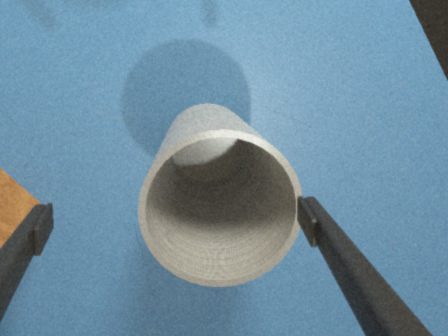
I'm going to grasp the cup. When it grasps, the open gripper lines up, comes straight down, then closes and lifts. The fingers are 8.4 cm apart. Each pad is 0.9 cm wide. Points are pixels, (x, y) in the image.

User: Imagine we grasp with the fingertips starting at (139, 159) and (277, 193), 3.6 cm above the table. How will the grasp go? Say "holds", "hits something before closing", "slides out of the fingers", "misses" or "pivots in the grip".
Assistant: holds
